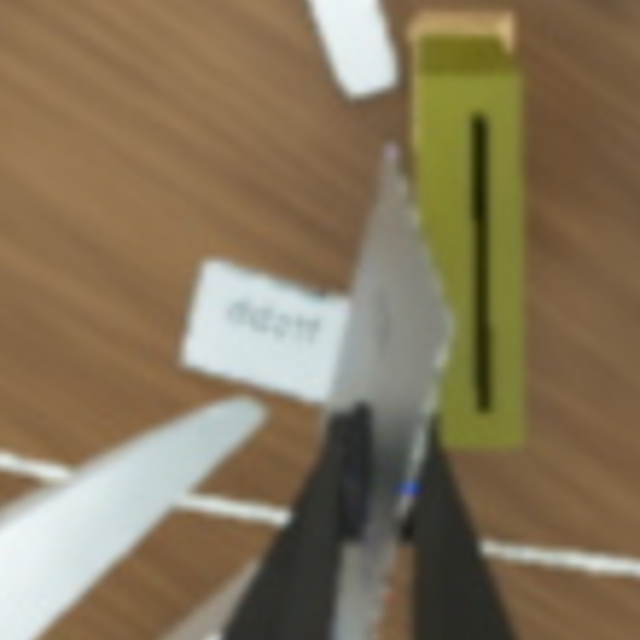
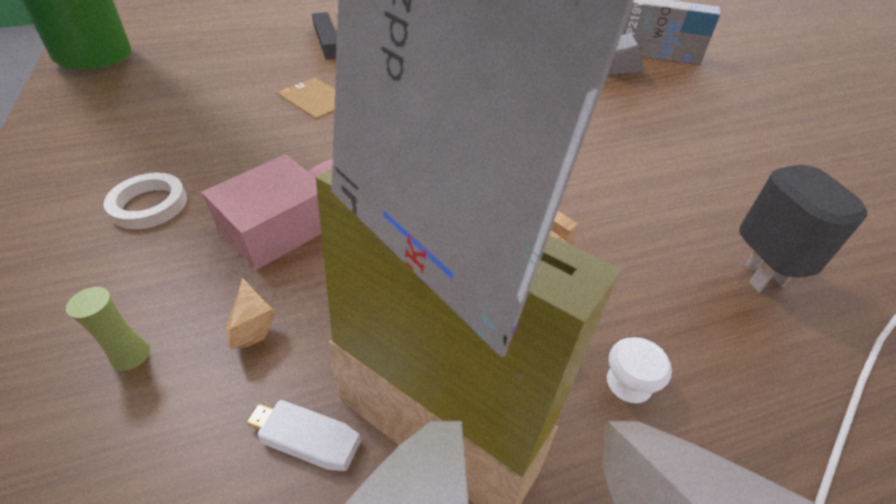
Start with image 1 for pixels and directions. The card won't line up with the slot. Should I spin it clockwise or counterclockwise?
Spin it 15° counterclockwise.
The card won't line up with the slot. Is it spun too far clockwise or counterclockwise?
It's spun 15° too far clockwise.
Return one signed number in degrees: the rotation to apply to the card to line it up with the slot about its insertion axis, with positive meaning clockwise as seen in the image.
-15
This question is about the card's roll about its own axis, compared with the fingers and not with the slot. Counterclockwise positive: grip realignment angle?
+14°
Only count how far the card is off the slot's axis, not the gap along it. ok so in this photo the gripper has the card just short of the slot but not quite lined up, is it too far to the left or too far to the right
too far to the left
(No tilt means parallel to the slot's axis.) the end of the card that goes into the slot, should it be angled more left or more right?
right
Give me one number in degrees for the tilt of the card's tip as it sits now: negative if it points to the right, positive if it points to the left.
+6°
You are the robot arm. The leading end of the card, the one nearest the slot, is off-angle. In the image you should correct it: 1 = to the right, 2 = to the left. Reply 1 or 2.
1
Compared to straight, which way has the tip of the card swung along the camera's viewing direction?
Toward the camera
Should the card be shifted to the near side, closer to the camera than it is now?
Yes
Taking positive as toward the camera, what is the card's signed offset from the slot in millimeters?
-2.9 mm
